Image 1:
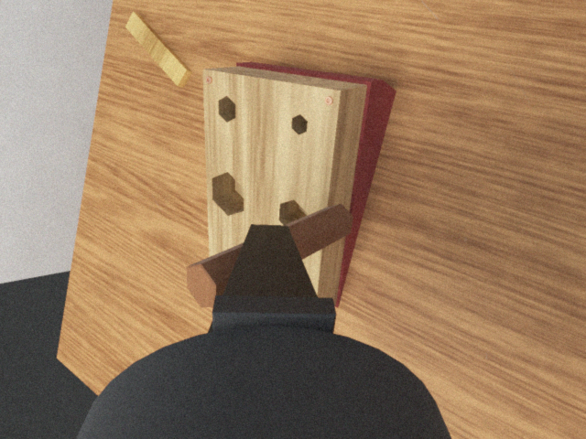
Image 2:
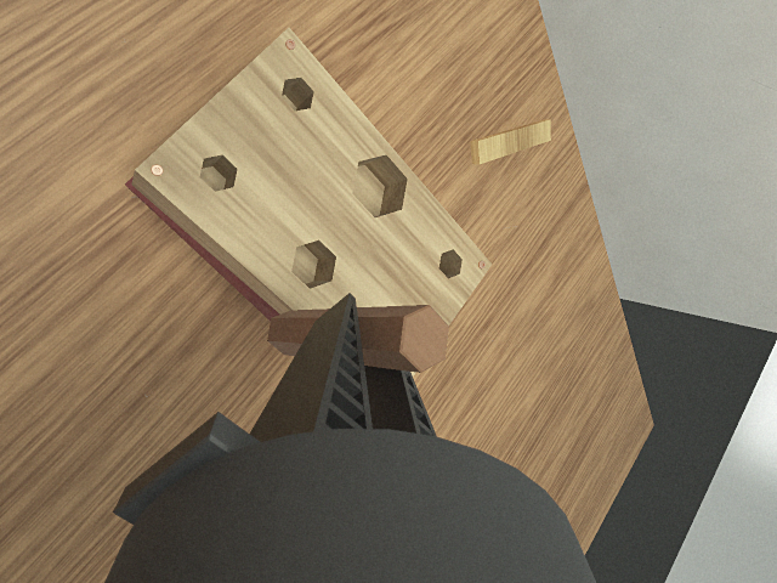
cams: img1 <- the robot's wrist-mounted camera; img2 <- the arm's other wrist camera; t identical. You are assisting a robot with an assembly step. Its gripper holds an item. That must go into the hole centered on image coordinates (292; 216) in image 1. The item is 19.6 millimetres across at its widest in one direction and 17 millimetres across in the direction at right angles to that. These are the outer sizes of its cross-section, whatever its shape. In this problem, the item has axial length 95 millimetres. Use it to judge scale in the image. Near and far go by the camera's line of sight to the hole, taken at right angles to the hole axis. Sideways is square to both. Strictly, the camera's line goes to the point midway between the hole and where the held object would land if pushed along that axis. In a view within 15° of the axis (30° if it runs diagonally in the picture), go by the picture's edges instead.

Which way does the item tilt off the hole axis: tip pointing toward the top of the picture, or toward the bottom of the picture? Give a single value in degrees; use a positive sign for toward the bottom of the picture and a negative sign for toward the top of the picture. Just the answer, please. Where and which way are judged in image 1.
7

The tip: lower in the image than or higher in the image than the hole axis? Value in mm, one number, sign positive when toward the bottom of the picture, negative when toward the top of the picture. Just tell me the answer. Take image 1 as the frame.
16.7

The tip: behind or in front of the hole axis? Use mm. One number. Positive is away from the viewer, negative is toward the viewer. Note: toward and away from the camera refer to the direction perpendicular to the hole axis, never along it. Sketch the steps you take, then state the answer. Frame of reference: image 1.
Image 1: tip at (339, 219), hole at (292, 216)
Image 2: tip at (286, 332), hole at (314, 264)
Let g be the gap along the axis, d the offset away from image 1's camera, and s the offset downward in image 1
s ≈ 16.7 mm
In image 1 it looks -21.0 mm out along the axis: 0.64 g + 0.77 d - 0.04 s = -21.0
In image 2 it looks 28.4 mm across the axis (down is positive): -1.0 d - 0.02 s = 28.4
Solving: g = 2.8 mm, d = -28.7 mm
Final answer: -28.7

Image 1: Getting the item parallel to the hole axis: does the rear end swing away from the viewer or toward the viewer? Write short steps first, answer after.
If it were straight, the item would be seen about 34° from end-on
It's seen about 37° from end-on
Its rear end leans 37 - 34 = 3° away from the viewer, so its tip points toward the viewer
Final answer: Toward
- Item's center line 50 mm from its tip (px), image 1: (279, 248)
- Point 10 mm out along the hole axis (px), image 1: (283, 222)
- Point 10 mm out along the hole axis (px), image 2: (322, 263)
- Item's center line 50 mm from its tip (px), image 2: (345, 334)
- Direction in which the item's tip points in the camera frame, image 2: [-0.58, 0.05, 0.81]
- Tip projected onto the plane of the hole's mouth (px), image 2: (284, 331)
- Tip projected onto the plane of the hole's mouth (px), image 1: (341, 217)
